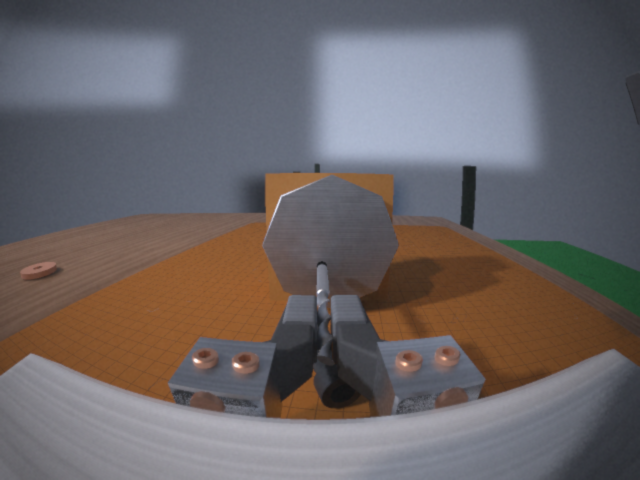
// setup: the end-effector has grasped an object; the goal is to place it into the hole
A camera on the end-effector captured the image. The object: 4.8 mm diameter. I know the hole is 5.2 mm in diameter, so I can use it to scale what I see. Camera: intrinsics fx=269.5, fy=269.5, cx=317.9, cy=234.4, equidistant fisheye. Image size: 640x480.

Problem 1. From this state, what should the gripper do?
It's lined up and straight, so slide it straight in.
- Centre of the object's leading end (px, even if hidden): (322, 269)
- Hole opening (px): (321, 266)
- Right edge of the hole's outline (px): (327, 265)
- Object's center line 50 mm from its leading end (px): (324, 320)
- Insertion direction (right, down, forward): [0.00, -0.19, 0.98]
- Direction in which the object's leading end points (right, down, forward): [0.00, -0.19, 0.98]
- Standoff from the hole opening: 4.6 mm
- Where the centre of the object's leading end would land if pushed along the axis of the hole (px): (321, 266)
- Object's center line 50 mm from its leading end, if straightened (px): (324, 320)
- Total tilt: 0 degrees
